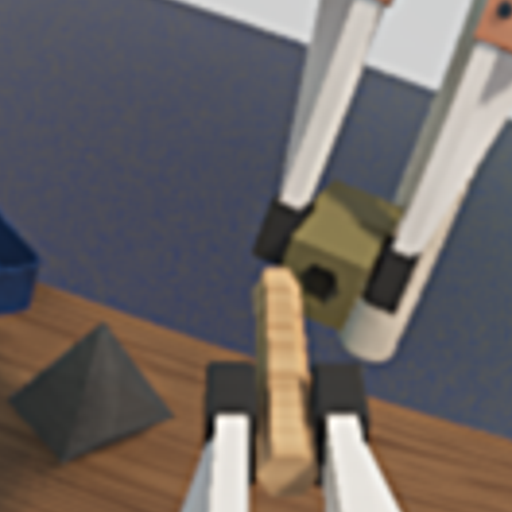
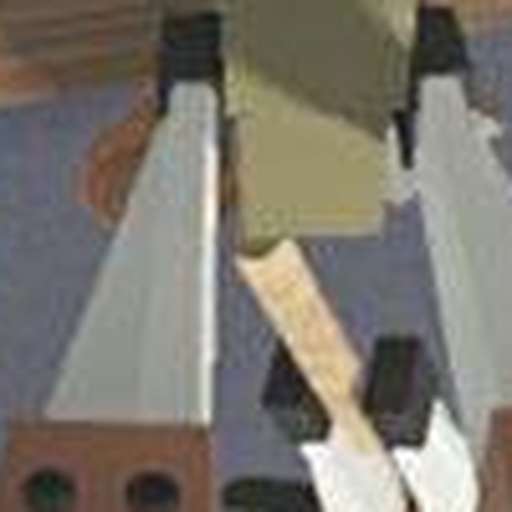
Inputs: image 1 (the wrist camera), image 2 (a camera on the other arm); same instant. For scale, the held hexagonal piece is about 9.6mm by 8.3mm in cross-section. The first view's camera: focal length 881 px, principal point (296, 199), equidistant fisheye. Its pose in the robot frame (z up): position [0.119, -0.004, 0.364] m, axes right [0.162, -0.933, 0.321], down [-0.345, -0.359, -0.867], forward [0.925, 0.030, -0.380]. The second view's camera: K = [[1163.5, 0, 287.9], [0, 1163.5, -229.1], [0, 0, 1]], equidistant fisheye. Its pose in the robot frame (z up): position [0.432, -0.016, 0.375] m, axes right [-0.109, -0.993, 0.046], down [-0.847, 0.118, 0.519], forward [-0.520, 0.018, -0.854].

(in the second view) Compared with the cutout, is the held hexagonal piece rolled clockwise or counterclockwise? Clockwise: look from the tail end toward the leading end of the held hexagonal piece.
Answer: counterclockwise
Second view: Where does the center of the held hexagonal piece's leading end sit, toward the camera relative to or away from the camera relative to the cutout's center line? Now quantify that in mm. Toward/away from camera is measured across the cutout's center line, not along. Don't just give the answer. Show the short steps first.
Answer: The second view: leading end at (258, 237), cutout at (309, 189)
The first view: leading end at (276, 286), cutout at (317, 285)
Let g be the gap along the axis, d the offset away from the second view's camera, and s the offset to the right in the second view
s ≈ -7.4 mm
In the second view it looks 7.4 mm out along the axis: 0.66 g - 0.75 d - 0.03 s = 7.4
In the first view it looks 5.3 mm out along the axis: 0.41 g + 0.89 d - 0.2 s = 5.3
Solving: g = 10.3 mm, d = -0.5 mm
So: toward, 0.5 mm
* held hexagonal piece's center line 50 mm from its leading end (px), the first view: (284, 418)
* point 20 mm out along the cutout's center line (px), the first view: (296, 317)
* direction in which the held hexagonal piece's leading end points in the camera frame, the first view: [-0.05, -0.36, 0.93]
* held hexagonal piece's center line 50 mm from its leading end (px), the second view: (350, 396)
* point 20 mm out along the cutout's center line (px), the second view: (307, 273)
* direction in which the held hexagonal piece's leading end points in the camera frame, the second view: [-0.31, -0.83, -0.46]
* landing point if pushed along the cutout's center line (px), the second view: (257, 192)
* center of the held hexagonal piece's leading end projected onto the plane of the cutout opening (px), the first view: (288, 271)
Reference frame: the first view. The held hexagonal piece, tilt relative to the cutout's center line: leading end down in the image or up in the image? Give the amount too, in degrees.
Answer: up, 6°
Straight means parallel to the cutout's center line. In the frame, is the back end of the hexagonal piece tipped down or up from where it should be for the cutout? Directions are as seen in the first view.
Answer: down
